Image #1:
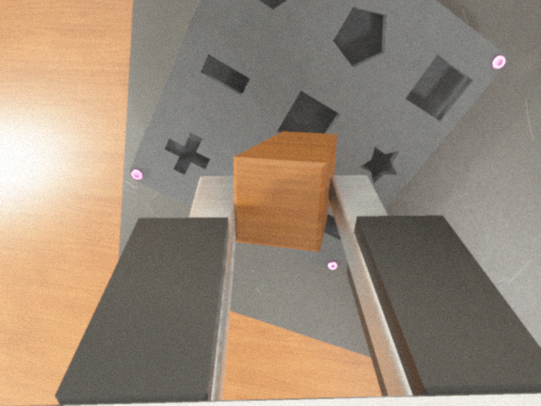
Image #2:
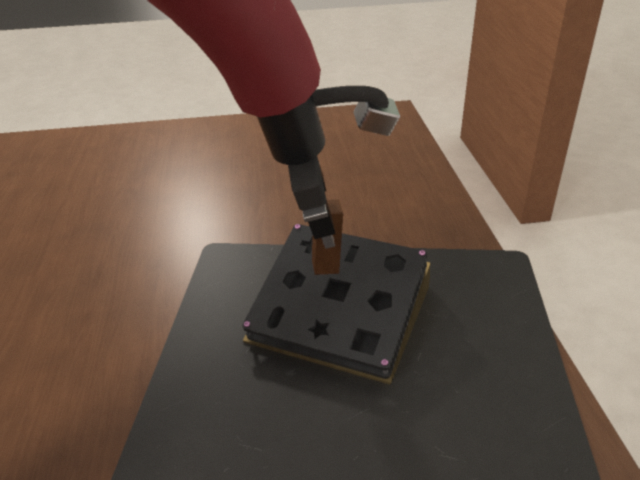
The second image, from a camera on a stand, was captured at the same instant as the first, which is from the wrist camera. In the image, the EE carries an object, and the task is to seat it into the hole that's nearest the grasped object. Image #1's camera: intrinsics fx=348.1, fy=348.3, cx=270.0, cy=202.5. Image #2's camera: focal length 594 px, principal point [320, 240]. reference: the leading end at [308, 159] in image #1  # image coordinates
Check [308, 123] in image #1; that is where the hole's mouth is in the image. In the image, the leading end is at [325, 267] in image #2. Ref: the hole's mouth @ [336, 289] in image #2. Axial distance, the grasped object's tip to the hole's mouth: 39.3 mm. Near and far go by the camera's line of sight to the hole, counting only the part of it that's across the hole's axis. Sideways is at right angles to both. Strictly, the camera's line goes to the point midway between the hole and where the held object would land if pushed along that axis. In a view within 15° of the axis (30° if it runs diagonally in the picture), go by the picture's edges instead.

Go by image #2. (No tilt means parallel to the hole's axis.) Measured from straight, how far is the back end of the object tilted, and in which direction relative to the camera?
14°, away from the camera
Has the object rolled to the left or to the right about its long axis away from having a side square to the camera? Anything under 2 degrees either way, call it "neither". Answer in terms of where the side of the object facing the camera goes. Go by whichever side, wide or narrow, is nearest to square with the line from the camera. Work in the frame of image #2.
right
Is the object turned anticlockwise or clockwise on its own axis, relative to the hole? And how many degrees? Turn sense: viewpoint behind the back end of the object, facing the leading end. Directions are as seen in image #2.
anticlockwise, 29 degrees
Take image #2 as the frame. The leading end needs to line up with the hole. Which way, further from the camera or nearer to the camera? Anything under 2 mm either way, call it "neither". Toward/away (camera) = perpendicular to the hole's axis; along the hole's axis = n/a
nearer
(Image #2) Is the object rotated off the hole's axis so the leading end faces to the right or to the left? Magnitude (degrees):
left, 11 degrees
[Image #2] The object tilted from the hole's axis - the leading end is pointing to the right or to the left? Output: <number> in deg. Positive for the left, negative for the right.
+11
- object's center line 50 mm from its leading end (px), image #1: [292, 183]
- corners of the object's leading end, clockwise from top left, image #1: [285, 133], [334, 136], [330, 185], [283, 181]
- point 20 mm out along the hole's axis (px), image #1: [312, 133]
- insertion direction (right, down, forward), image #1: [-0.02, -0.48, 0.88]
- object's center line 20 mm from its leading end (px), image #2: [326, 252]
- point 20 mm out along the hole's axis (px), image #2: [334, 279]
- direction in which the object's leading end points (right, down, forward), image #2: [-0.04, 0.82, 0.57]
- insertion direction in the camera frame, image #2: [0.13, 0.64, 0.76]
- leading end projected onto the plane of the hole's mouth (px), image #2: [329, 288]
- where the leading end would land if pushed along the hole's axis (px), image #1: [300, 135]
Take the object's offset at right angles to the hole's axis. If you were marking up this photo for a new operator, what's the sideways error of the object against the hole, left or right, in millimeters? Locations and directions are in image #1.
Left, 6.5 mm
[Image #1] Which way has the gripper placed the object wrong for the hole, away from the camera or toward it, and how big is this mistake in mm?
Away from the camera, 5.4 mm.
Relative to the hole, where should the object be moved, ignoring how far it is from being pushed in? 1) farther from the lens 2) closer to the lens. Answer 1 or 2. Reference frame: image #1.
2
